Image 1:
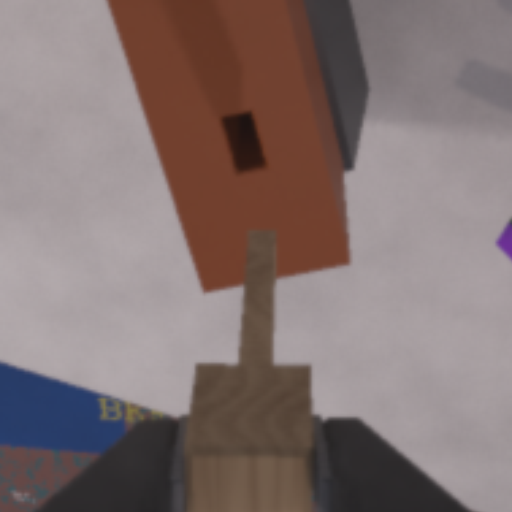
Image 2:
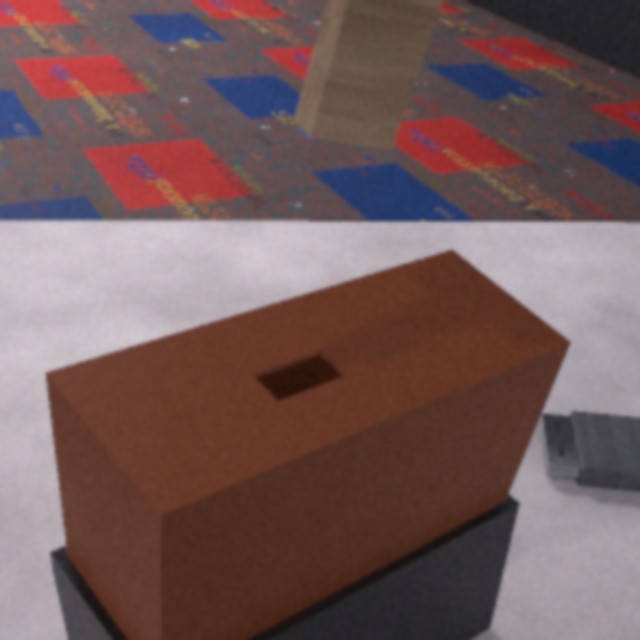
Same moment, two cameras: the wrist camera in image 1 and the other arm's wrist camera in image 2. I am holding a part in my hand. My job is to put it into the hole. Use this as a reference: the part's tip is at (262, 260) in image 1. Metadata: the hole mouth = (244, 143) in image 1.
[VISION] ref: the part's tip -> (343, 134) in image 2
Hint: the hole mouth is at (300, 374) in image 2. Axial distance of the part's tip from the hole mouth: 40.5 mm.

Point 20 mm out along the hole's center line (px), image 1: (242, 195)
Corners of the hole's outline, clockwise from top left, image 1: (221, 118), (251, 112), (267, 167), (237, 173)
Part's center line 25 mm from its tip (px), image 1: (258, 323)
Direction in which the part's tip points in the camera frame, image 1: [0.02, -0.43, 0.90]
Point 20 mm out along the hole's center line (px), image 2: (316, 264)
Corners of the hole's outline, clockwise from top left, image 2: (255, 375), (321, 352), (344, 374), (278, 399)
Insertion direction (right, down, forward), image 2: [-0.18, 0.66, 0.73]
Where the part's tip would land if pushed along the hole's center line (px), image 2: (304, 390)
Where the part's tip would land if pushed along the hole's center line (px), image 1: (263, 147)
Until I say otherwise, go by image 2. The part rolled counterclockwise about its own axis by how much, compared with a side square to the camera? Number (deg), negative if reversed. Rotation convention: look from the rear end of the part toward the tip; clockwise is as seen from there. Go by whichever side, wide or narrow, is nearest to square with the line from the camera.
31
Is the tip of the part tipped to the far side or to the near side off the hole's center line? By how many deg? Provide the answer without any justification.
6° to the near side
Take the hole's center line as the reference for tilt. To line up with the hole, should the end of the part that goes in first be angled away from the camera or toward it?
away
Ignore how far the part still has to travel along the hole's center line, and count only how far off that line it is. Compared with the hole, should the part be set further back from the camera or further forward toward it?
Further back
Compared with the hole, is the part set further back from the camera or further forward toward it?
Further forward
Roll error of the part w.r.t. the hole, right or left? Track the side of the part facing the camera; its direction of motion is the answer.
Left
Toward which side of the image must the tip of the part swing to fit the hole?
Right
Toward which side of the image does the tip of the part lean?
Left
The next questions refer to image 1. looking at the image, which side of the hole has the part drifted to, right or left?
right
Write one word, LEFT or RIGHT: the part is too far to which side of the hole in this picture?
RIGHT
